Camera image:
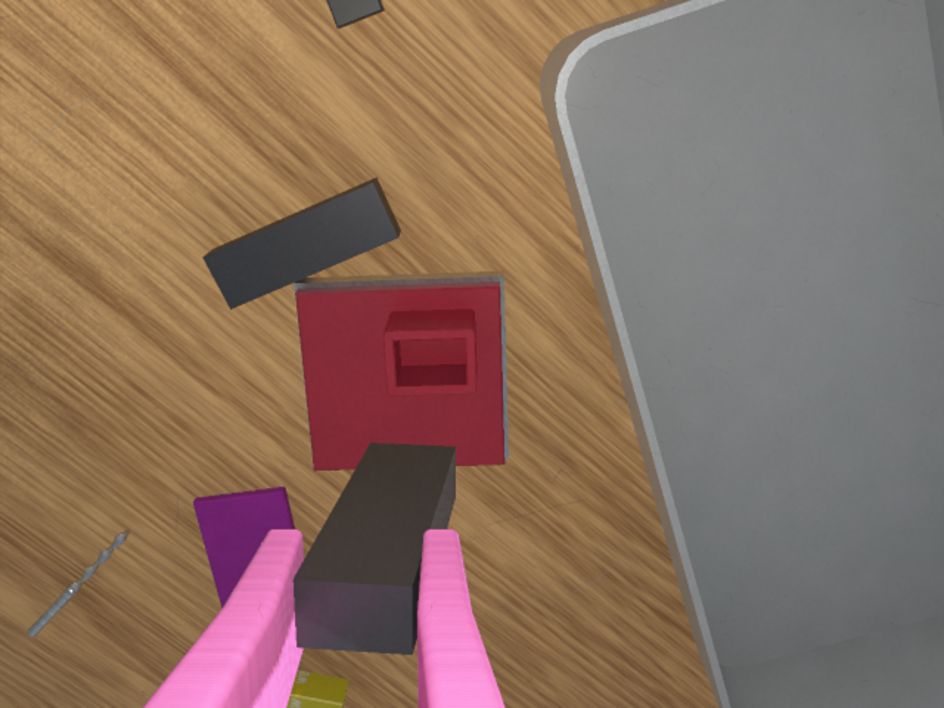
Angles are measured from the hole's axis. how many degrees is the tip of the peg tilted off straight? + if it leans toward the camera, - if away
-3°
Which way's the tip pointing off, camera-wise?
Away from the camera.
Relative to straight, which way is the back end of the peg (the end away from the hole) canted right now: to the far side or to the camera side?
Camera side
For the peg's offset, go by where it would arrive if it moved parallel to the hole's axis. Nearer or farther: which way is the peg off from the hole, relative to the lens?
Nearer
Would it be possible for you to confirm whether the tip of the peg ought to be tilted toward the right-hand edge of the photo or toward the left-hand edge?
It ought to be tilted toward the left-hand edge.
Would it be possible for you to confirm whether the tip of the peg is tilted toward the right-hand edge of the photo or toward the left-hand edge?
It is tilted toward the right-hand edge.
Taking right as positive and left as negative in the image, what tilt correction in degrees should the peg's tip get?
-6°
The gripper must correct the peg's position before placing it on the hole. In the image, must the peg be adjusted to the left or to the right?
To the right
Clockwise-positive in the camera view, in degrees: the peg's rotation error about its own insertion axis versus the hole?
2°
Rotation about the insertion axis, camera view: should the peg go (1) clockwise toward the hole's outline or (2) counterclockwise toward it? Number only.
2
